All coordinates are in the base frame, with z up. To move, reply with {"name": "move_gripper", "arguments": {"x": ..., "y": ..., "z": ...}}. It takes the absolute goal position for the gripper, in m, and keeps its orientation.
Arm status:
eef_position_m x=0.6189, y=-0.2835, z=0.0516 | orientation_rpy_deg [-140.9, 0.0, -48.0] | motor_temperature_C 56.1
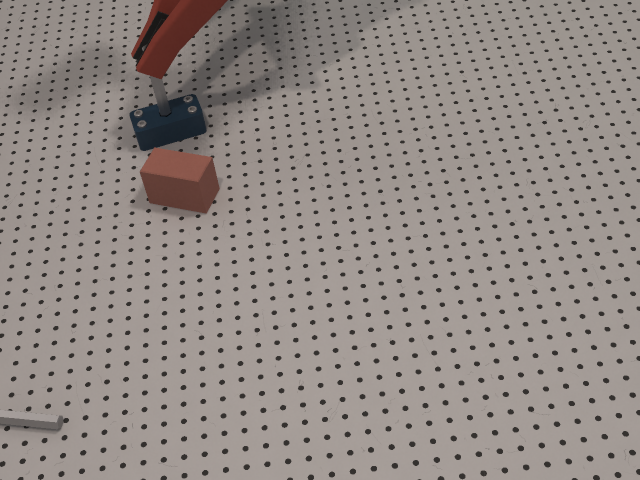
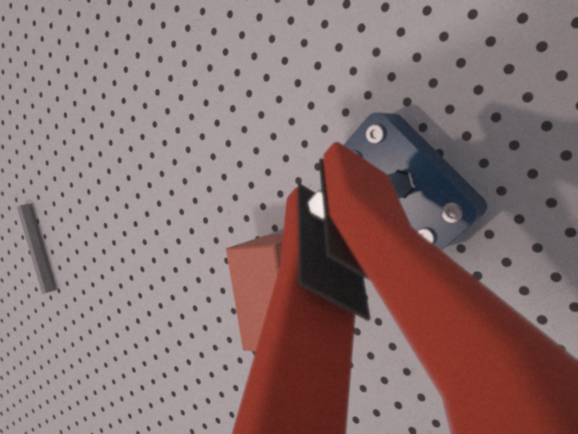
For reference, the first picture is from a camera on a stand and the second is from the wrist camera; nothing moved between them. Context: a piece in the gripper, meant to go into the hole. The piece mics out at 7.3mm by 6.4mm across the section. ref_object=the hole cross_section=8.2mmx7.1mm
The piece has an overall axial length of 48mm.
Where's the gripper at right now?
x=0.6189, y=-0.2835, z=0.0516

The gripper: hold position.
{"name": "move_gripper", "arguments": {"x": 0.6189, "y": -0.2835, "z": 0.0516}}

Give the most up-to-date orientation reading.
[-140.9, 0.0, -48.0]
